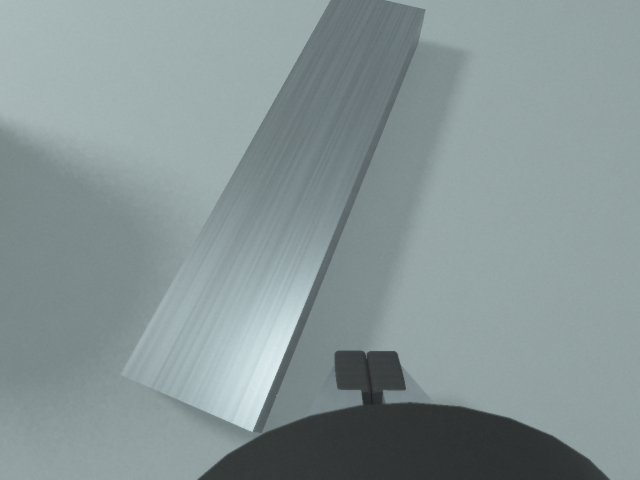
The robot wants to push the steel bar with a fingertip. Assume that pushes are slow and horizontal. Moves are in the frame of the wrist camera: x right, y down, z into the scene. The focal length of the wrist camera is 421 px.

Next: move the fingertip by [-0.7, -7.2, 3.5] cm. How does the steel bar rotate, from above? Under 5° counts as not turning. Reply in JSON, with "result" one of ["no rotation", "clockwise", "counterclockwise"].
{"result": "no rotation"}
